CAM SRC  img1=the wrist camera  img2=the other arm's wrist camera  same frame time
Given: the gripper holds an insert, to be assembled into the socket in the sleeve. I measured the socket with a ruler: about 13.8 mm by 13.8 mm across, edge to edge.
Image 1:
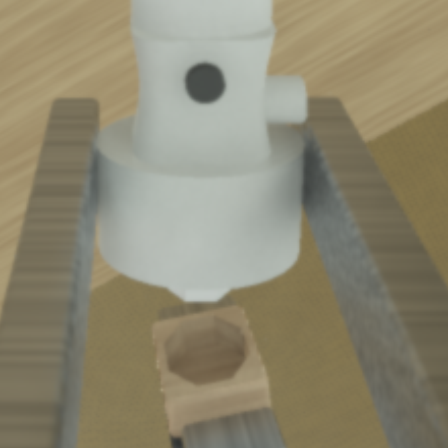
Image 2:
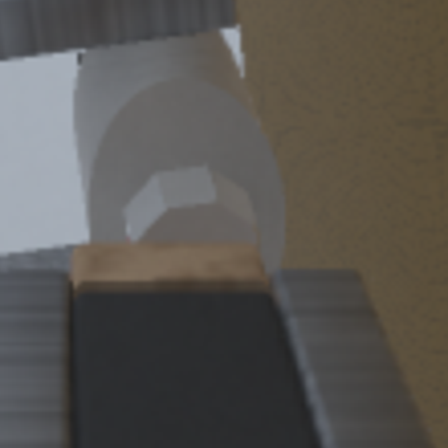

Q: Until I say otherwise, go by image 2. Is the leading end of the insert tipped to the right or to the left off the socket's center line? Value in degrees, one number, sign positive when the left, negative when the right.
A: -2

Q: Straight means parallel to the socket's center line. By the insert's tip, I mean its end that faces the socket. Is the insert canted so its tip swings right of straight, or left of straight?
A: Right

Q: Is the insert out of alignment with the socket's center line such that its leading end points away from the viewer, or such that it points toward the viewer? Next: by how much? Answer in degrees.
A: 8 deg away

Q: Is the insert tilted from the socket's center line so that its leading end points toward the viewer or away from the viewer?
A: Away
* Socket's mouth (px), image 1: x=205, y=348
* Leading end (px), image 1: x=197, y=274
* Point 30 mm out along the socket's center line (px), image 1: x=182, y=191
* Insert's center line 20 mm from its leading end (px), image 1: x=199, y=172
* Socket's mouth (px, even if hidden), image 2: x=164, y=324
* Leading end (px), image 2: x=196, y=256
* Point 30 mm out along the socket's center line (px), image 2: x=144, y=183
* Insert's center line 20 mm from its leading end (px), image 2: x=168, y=150
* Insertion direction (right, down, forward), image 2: [-0.01, 0.26, -0.97]
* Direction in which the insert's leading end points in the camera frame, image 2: [0.06, 0.38, -0.92]
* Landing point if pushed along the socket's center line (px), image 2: x=208, y=315
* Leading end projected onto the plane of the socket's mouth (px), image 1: x=206, y=329

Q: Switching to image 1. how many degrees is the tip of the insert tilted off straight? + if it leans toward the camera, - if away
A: -3°

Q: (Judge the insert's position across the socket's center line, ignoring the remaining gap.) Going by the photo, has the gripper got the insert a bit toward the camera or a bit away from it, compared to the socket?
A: A bit away from the camera, 4.1 mm.

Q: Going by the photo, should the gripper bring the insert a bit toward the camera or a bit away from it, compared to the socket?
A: A bit toward the camera, 4.1 mm.
